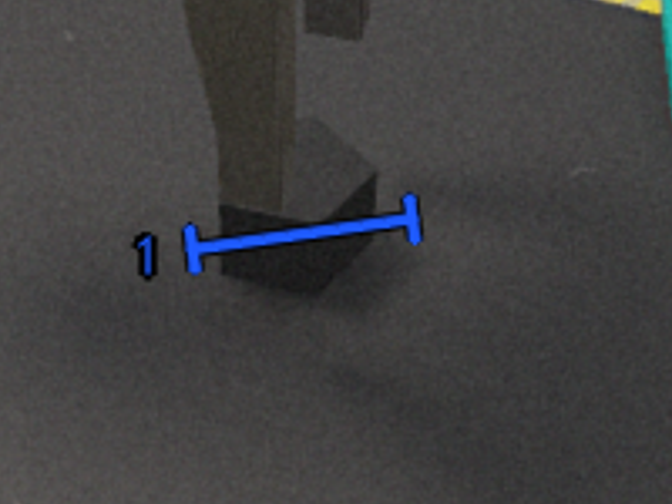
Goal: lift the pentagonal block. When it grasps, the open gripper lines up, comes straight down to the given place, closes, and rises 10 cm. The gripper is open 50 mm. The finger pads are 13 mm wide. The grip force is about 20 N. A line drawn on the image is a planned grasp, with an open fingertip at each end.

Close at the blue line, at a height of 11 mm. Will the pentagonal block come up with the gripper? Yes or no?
Yes
